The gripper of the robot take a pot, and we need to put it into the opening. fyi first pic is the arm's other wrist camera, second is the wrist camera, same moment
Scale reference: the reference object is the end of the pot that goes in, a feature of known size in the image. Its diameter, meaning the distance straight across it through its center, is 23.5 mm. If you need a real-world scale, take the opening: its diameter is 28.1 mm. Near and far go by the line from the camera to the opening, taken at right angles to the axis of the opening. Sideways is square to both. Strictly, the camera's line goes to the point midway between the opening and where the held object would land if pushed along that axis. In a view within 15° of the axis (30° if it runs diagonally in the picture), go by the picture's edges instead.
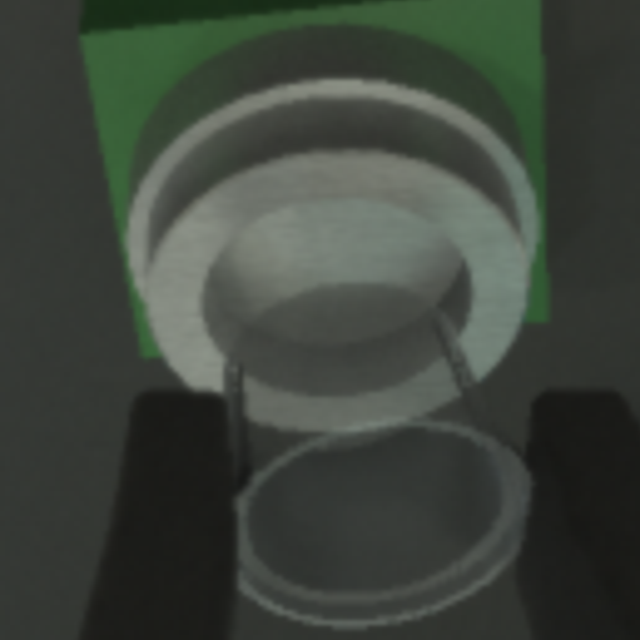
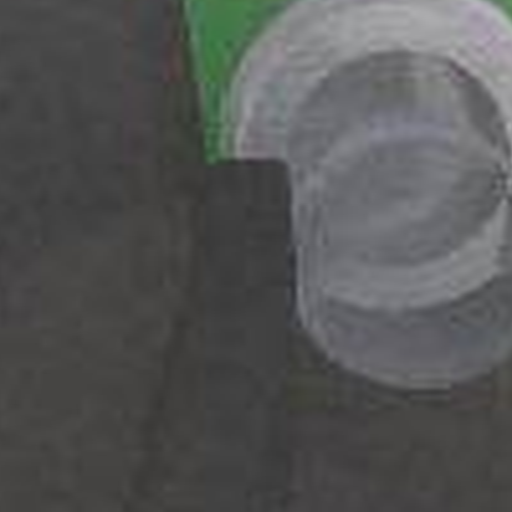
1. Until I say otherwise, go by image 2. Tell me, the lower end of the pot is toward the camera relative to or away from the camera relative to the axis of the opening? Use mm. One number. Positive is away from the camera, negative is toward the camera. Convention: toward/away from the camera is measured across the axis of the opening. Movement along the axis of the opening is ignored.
2.3
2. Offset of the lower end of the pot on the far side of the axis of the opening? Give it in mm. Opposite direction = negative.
2.3
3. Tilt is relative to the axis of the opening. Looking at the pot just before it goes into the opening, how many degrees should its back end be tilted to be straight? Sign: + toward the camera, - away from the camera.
-3.6°
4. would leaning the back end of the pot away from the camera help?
yes
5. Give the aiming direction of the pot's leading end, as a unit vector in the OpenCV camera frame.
[0.10, -0.17, 0.98]
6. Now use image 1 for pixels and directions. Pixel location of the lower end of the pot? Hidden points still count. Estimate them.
[341, 368]
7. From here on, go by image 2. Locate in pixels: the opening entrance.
[398, 159]
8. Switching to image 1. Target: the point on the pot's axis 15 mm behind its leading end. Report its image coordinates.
[368, 483]
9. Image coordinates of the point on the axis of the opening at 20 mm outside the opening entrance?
[349, 443]
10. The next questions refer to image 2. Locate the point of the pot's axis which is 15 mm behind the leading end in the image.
[416, 244]
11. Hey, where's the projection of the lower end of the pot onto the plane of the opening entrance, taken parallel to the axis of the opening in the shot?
[401, 177]
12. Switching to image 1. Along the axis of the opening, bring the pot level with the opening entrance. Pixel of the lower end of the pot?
[333, 285]
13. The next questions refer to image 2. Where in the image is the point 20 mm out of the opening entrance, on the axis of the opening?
[419, 207]
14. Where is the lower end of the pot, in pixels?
[414, 206]
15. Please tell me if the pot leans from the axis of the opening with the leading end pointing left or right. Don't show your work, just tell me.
right
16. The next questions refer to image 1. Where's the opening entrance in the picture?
[336, 301]
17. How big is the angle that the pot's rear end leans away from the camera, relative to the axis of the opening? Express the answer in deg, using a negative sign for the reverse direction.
1.9
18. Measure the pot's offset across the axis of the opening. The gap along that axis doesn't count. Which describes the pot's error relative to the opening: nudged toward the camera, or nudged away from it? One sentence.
It's nudged toward the camera.
